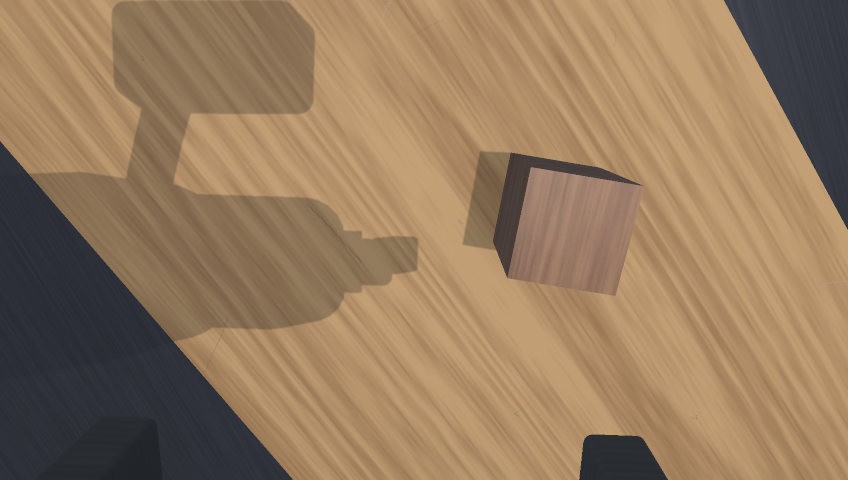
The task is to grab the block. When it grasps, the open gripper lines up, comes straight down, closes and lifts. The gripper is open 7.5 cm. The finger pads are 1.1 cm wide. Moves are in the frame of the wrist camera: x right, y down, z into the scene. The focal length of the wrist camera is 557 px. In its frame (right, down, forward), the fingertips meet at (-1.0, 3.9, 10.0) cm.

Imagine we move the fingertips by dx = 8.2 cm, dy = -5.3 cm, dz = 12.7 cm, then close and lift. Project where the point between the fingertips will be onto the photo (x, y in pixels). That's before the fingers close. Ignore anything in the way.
(602, 205)

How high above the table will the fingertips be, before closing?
2.4 cm

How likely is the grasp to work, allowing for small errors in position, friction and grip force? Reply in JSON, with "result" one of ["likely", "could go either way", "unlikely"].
{"result": "could go either way"}

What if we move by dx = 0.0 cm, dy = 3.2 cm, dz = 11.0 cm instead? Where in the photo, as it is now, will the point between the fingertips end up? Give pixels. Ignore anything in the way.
(398, 428)

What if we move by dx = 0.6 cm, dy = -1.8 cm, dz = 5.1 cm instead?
(408, 318)

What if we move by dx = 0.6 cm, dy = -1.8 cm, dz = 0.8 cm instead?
(404, 350)

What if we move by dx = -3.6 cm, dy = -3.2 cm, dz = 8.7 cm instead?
(286, 262)

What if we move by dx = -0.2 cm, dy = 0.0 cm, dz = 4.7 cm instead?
(380, 389)

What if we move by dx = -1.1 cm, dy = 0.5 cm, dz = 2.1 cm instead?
(329, 443)

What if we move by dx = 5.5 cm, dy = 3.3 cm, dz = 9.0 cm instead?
(555, 451)
